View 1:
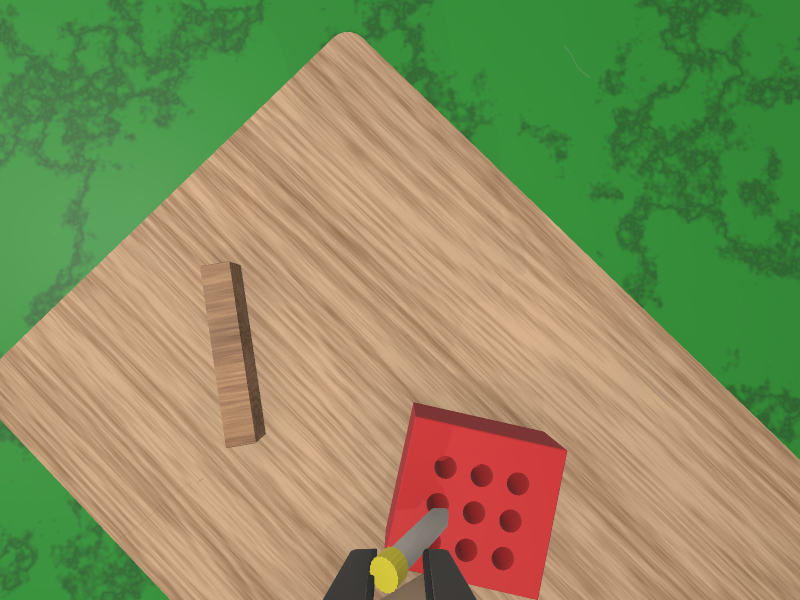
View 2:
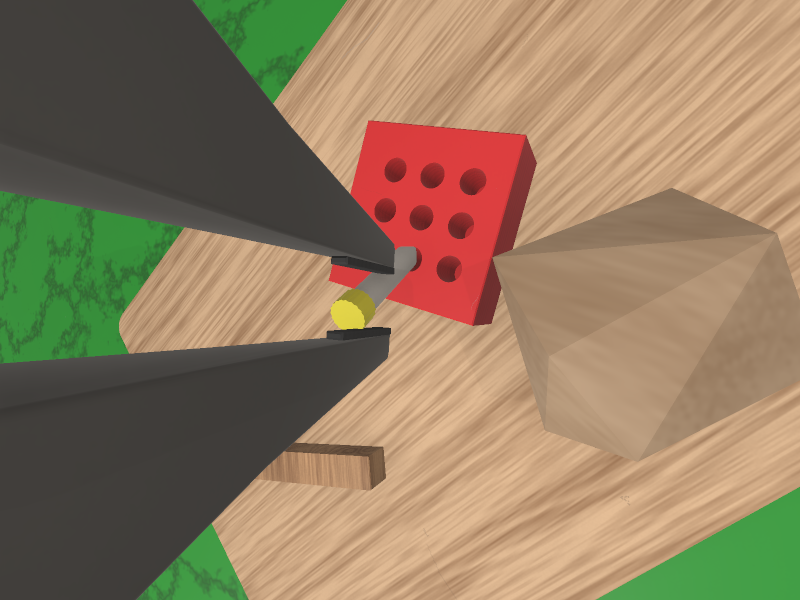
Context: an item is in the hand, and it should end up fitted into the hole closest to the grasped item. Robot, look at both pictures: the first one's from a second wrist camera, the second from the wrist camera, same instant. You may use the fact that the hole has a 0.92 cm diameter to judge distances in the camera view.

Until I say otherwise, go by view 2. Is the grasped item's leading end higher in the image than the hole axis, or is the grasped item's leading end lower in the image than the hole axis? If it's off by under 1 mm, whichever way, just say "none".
Higher

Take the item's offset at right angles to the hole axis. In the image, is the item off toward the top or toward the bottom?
Top

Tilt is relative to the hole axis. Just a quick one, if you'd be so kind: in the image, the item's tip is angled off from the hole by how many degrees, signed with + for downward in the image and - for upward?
-29°

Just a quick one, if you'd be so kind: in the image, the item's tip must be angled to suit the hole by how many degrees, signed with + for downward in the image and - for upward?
+29°

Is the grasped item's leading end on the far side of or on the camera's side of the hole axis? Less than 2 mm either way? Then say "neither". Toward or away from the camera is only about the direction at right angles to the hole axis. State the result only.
neither

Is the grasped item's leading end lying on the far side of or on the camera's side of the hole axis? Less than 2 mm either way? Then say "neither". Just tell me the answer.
neither
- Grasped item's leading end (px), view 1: [446, 511]
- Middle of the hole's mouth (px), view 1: [437, 504]
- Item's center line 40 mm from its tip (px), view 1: [394, 563]
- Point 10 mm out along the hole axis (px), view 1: [440, 516]
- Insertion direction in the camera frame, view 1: [0.00, 0.05, 1.00]
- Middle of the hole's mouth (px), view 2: [410, 259]
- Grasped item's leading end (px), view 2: [413, 249]
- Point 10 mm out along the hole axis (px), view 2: [398, 255]
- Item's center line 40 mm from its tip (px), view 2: [359, 304]
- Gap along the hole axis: 2 mm
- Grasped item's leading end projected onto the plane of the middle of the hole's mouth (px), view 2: [415, 250]
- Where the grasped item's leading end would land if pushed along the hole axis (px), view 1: [445, 508]

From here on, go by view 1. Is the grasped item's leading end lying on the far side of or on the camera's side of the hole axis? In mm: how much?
Far side, 2 mm

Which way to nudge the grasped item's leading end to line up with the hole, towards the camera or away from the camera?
Towards
